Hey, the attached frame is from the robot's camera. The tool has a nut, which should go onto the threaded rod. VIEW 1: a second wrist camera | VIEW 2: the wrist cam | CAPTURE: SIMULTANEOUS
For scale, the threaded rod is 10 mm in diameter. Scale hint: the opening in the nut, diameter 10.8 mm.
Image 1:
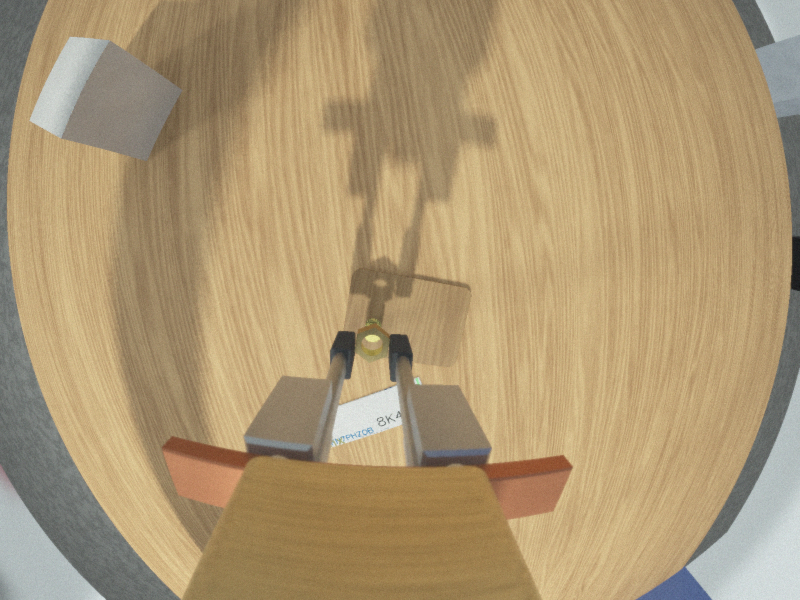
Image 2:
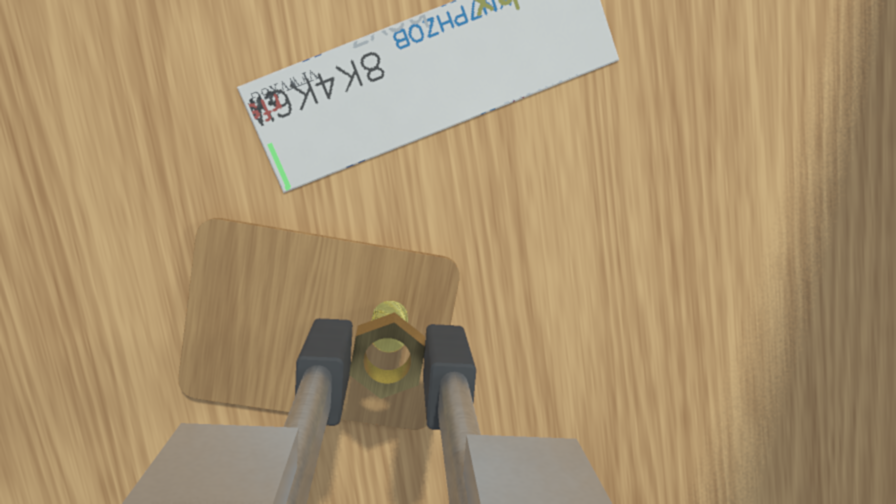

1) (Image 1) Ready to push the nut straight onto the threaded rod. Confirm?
Yes. It's lined up and straight, so guide it straight on.
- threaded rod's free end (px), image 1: [372, 333]
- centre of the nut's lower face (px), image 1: [372, 340]
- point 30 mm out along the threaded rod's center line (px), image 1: [371, 353]
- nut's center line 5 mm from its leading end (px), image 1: [372, 343]
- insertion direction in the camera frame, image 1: [-0.07, -0.19, 0.98]
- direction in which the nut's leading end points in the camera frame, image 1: [-0.07, -0.19, 0.98]
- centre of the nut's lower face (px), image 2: [388, 348]
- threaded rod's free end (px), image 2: [389, 334]
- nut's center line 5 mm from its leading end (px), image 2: [387, 355]
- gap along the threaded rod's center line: 10.8 mm
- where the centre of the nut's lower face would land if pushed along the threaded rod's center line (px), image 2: [389, 334]
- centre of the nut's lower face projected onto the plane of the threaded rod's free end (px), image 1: [372, 333]
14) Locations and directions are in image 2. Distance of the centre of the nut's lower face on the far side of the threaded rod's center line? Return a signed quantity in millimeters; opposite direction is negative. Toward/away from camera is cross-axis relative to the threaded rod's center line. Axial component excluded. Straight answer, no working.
0.0
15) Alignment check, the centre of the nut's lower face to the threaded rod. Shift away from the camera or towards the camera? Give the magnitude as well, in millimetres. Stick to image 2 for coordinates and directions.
0.0 mm
